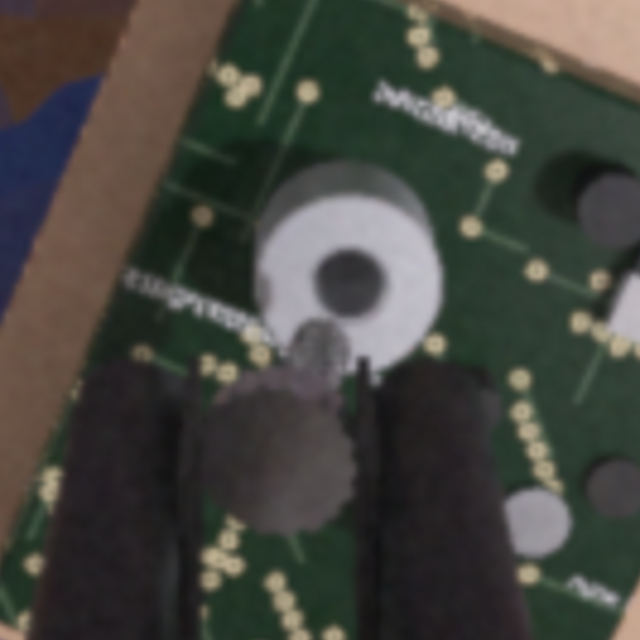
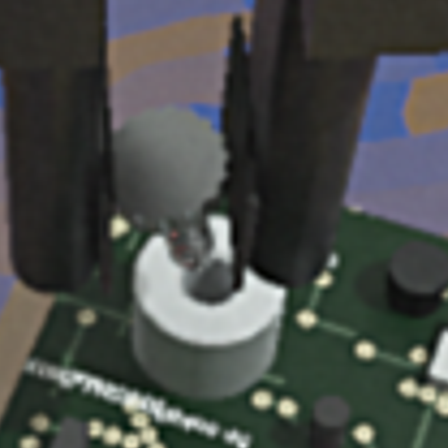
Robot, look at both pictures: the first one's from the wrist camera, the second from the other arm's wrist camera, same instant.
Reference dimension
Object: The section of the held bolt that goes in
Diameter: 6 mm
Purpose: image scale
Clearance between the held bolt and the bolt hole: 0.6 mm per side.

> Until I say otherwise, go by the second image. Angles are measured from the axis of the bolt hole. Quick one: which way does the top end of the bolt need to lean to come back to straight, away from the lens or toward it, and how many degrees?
Away from the lens, 8.7°
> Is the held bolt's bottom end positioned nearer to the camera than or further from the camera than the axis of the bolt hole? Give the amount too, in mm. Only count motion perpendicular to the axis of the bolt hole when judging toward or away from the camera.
Nearer, 2.8 mm
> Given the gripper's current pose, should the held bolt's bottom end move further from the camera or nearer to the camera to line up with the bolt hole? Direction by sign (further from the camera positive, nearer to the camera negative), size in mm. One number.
2.8
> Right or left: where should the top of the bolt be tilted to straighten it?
right
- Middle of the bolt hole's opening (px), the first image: [348, 286]
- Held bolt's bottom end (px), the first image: [322, 343]
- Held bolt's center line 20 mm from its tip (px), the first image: [283, 441]
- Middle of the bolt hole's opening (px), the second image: [209, 277]
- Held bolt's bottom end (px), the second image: [192, 249]
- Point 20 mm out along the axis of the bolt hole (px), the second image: [218, 189]
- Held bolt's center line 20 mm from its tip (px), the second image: [168, 177]
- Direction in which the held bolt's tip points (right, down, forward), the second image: [0.24, 0.42, 0.87]
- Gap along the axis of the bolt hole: 10.8 mm
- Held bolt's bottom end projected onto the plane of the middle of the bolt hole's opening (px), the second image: [188, 294]
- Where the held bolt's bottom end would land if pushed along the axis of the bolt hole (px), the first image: [320, 309]
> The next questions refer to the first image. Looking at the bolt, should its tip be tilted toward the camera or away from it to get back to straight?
away
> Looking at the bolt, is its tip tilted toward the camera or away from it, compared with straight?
toward
